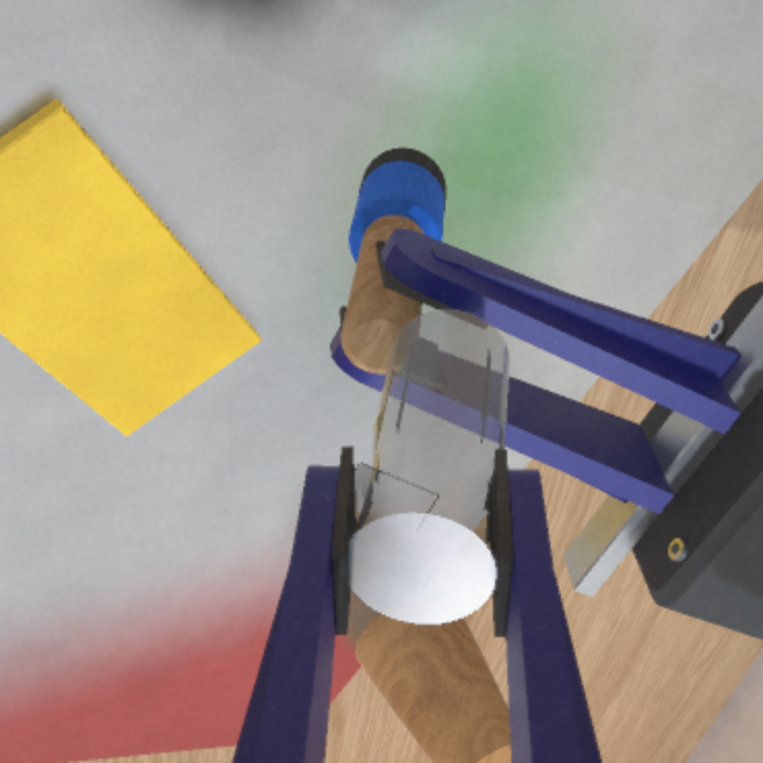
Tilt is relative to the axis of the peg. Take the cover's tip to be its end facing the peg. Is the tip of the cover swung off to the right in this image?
Yes.
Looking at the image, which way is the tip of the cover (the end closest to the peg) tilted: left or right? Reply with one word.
right
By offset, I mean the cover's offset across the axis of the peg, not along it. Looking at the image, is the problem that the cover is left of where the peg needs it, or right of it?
It's right of it.
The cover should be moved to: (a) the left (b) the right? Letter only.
a
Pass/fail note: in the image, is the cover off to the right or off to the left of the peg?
Off to the right
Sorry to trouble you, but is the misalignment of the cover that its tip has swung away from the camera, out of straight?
No
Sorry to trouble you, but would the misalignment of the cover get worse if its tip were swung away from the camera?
No
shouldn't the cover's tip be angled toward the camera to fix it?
no
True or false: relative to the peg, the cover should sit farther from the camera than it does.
False
